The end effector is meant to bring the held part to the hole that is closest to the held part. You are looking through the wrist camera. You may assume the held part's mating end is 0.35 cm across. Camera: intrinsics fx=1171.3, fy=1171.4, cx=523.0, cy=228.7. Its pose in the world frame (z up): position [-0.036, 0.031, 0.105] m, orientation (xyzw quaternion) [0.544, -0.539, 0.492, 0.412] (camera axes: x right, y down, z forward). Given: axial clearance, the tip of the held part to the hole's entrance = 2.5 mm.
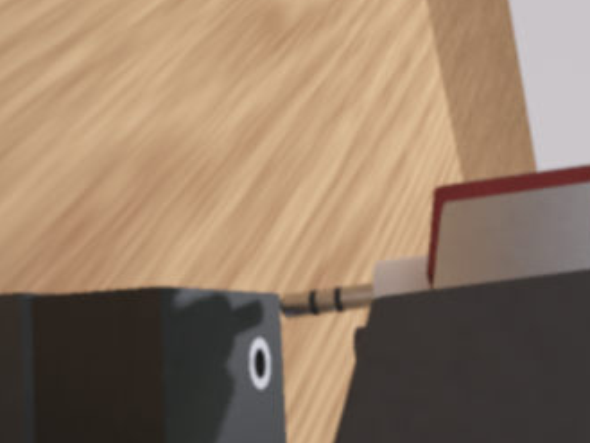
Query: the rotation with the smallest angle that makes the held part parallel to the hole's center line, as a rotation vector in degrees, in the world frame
[-3, -3, 0]
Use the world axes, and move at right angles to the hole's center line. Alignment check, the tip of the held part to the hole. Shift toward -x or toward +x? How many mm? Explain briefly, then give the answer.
Move toward the bottom of the picture ≈ 7.4 mm, along [-1.00, -0.02, 0.00]
Move away from the viewer ≈ -3.2 mm, along [0.02, -1.00, 0.00]
x: 7.4 × -1.0 + -3.2 × 0.02 = -7.5 mm
Answer: 7.5 mm -x
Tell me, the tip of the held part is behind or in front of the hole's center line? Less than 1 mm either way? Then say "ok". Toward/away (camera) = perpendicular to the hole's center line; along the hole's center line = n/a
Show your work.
Leading end at (283, 306), hole at (259, 363)
Gap along the axis ≈ 2.5 mm
Pushed straight in, it lands at (266, 308)
Its miss has a component of 9.3 px away from the viewer
Scale that way ≈ 2.93 px/mm
Offset = 9.3 / 2.93 = 3.2 mm
Answer: Behind
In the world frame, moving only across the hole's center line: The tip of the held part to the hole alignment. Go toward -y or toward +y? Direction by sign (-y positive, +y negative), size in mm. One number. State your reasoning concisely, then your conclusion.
Move toward the bottom of the picture ≈ 7.4 mm, along [-1.00, -0.02, 0.00]
Move away from the viewer ≈ -3.2 mm, along [0.02, -1.00, 0.00]
y: 7.4 × -0.02 + -3.2 × -1.0 = 3.1 mm
Answer: -3.1
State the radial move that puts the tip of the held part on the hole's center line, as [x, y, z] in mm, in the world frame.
[-7.5, 3.1, 0.0]
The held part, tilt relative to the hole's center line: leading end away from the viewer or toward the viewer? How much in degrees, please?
3° toward
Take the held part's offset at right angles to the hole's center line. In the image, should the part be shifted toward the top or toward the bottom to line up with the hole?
Toward the bottom
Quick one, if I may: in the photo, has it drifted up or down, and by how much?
Up, 7.4 mm
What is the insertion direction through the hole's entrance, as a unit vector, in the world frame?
[0.00, 0.00, -1.00]
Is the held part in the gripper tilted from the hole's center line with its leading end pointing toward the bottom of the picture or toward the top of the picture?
Down
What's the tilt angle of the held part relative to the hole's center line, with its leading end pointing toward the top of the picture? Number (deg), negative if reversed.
-3
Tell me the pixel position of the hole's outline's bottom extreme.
(260, 379)
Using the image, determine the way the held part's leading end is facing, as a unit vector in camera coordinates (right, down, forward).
[-0.98, 0.13, 0.12]
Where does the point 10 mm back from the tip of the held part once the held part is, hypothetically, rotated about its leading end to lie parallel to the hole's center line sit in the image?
(353, 301)
